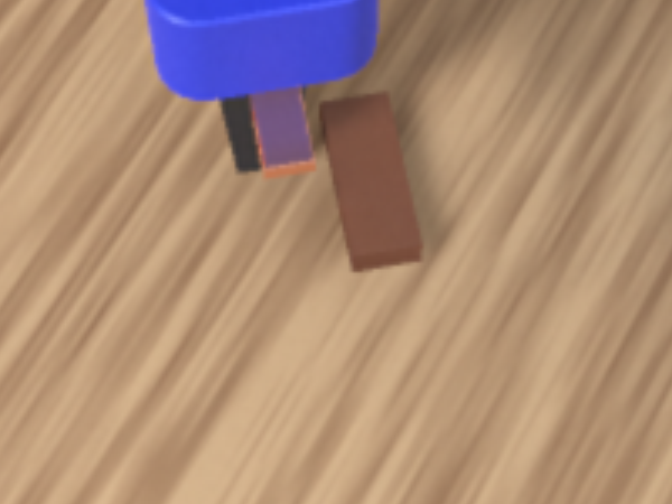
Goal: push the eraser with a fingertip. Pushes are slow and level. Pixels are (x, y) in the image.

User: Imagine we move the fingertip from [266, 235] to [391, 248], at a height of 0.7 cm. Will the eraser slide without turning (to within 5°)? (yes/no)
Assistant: no
